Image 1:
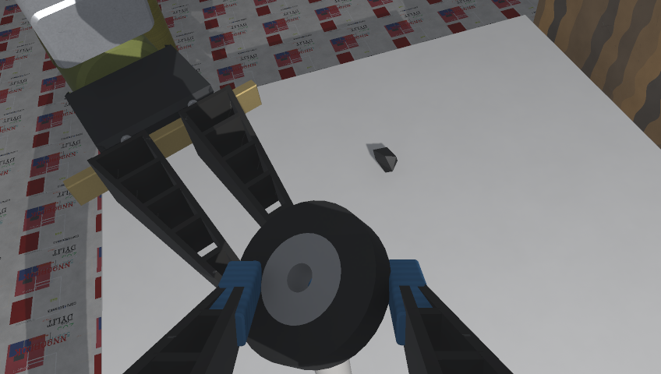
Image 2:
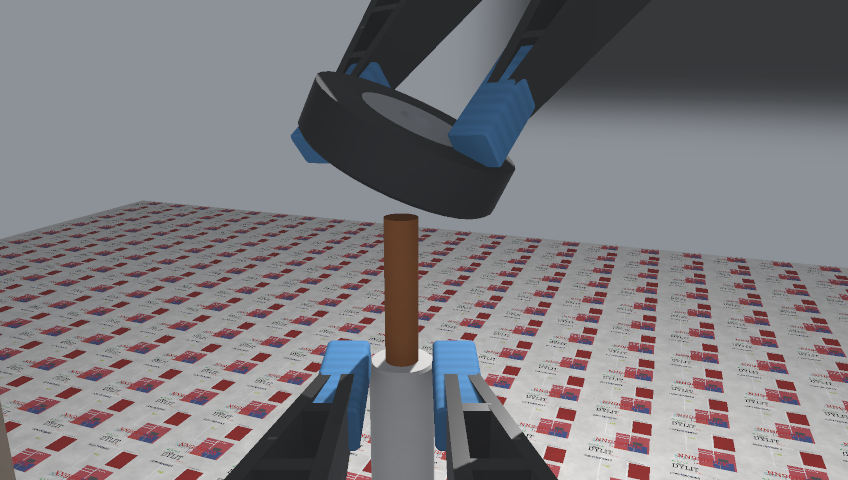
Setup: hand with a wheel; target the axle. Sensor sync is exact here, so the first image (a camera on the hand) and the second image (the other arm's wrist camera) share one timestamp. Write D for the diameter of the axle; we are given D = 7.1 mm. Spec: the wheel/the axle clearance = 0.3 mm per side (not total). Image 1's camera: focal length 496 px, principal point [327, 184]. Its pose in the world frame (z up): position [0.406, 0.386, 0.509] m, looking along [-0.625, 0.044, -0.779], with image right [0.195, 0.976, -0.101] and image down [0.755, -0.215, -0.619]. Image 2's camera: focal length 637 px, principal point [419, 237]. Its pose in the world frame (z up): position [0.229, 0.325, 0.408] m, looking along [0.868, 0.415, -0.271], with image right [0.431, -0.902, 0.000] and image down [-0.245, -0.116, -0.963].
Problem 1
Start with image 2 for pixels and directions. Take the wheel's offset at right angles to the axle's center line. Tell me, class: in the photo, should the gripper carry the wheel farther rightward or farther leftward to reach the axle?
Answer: It should carry it farther rightward.
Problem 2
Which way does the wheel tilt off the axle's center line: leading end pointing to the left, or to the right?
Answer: left
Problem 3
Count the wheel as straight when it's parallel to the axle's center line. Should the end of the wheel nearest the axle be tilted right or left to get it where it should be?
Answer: right
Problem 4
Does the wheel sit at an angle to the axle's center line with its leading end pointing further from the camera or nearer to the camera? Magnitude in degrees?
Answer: further, 9°
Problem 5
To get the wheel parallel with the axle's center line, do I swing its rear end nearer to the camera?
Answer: no
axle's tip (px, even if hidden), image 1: [314, 296]
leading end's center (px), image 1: [319, 287]
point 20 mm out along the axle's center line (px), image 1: [306, 263]
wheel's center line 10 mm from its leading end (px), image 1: [299, 277]
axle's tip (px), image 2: [400, 217]
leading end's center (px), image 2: [397, 165]
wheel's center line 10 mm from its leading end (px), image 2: [417, 120]
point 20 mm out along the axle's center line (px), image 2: [400, 116]
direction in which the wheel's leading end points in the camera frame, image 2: [-0.42, 0.84, 0.35]
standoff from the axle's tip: 10.0 mm
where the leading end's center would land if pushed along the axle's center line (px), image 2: [397, 213]
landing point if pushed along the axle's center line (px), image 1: [322, 302]
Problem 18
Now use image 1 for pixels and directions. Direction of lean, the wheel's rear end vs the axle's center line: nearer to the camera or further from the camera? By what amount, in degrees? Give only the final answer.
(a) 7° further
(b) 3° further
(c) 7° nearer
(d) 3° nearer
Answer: d
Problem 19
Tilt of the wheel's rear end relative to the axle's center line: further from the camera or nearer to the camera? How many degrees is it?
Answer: nearer, 3°
